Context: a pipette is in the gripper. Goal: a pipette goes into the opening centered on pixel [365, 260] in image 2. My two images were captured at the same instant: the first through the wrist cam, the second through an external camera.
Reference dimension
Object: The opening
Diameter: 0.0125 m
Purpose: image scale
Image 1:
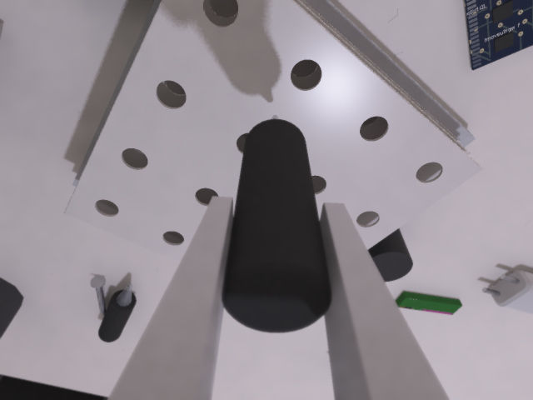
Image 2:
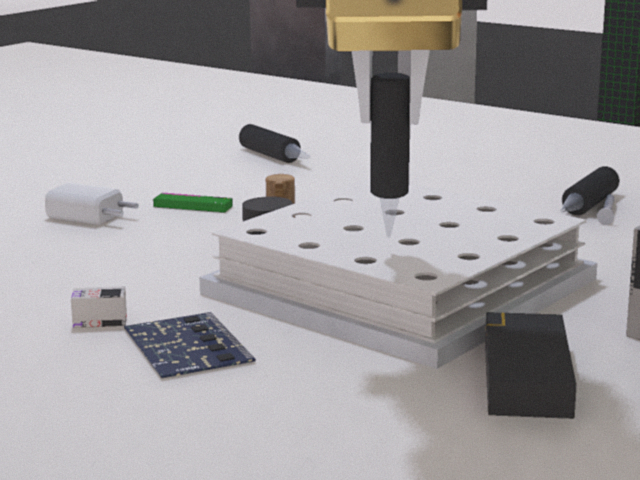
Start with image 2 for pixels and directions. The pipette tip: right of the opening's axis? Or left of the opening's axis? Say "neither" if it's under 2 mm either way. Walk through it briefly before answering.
Leading end at (388, 236), opening at (365, 260)
Gap along the axis ≈ 9.1 mm
Pushed straight in, it lands at (388, 252)
Its miss has a component of 23.1 px right
Scale that way ≈ 1.84 px/mm
Offset = 23.1 / 1.84 = 12.6 mm
Answer: right
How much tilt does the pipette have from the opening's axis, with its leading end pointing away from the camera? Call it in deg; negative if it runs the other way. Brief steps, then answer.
If it were straight, the pipette would be seen about 72° from end-on
It's seen about 67° from end-on
Its rear end leans 72 - 67 = 5° towards the camera, so its leading end points away from the camera
Answer: 5
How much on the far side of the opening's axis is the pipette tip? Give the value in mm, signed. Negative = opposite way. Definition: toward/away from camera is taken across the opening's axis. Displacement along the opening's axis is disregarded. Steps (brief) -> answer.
Image 2: leading end at (388, 236), opening at (365, 260)
Image 1: leading end at (275, 117), opening at (306, 75)
Let g be the gap along the axis, d the offset away from image 2's camera, and s the offset to the right in image 2
s ≈ 12.5 mm
In image 2 it looks 13.0 mm out along the axis: 0.94 g + 0.33 d = 13.0
In image 1 it looks 12.3 mm out along the axis: 0.36 g + 0.9 d - 0.25 s = 12.3
Solving: g = 9.1 mm, d = 13.5 mm
Answer: 13.5
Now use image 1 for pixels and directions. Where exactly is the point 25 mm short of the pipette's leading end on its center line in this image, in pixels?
(275, 146)
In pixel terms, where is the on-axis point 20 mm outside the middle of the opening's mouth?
(310, 96)
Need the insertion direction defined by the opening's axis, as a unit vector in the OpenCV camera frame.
[0.01, -0.65, 0.76]
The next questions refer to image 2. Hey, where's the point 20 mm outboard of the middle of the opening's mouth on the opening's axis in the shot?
(365, 225)
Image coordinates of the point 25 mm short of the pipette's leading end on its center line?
(389, 193)
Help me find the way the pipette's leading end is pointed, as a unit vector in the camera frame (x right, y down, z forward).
[0.01, 0.92, 0.39]
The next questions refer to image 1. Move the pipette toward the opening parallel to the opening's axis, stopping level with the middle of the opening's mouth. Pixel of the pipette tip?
(274, 107)
